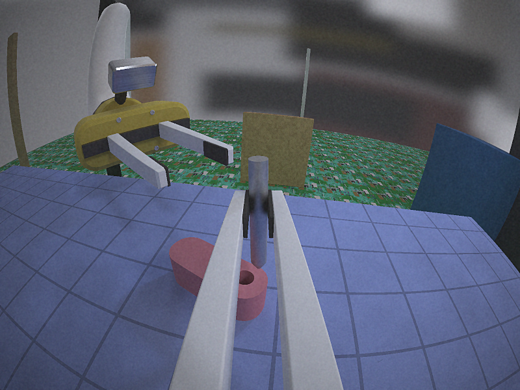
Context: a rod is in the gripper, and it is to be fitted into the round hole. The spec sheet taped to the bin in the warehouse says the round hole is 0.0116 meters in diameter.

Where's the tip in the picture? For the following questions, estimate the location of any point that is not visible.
(258, 267)
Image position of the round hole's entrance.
(244, 277)
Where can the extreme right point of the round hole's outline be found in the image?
(254, 278)
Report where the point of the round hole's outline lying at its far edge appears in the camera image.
(245, 270)
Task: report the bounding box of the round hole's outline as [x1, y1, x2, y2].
[234, 270, 254, 284]
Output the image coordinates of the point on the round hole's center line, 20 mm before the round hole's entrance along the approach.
(245, 253)
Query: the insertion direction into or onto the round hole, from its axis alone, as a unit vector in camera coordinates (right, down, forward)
[-0.07, 0.88, 0.47]
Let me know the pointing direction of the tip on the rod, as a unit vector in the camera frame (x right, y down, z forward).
[0.00, 0.90, 0.44]
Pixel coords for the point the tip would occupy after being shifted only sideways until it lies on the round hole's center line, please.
(244, 268)
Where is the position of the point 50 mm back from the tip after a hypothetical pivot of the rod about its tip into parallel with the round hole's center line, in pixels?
(266, 189)
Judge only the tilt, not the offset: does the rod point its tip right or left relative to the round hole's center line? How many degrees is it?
Right, 4°
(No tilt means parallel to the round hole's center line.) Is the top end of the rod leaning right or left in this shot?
Left.
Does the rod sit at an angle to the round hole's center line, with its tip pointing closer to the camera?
Yes
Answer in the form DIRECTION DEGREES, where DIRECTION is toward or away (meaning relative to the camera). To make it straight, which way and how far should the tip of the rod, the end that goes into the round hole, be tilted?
away 2
